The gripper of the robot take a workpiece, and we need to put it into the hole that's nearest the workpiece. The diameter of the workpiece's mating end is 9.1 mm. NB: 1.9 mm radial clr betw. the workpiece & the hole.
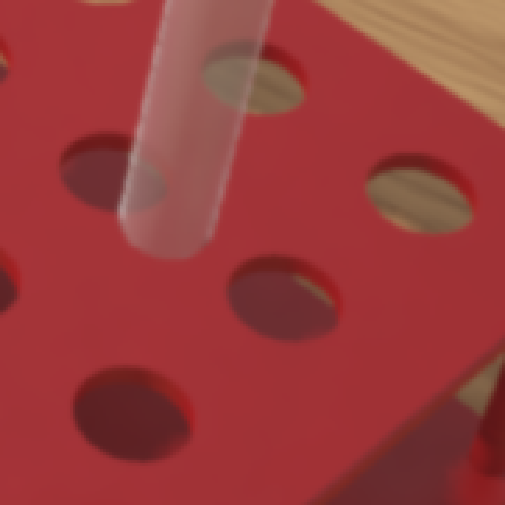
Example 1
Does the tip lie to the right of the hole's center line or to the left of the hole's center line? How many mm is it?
left, 1 mm
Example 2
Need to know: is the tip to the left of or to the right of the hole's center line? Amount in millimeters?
left, 1 mm
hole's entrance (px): (133, 413)
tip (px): (164, 228)
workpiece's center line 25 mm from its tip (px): (211, 35)
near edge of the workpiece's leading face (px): (157, 257)
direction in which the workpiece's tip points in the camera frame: [-0.11, 0.72, 0.69]
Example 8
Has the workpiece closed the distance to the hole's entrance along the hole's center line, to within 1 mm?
no
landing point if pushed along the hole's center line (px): (122, 412)
